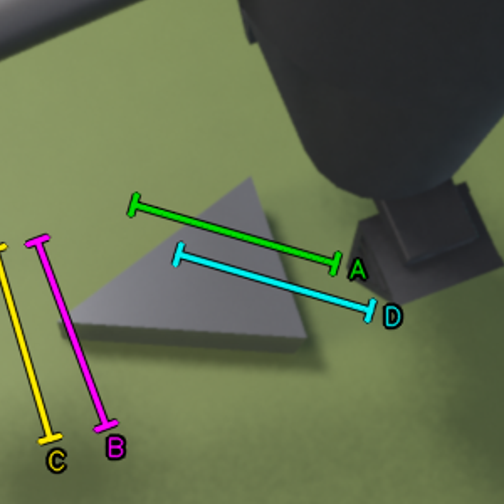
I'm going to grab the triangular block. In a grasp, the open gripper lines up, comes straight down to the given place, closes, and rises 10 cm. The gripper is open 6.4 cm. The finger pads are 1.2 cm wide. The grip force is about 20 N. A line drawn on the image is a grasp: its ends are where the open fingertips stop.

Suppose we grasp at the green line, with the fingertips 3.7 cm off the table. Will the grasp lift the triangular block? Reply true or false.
false
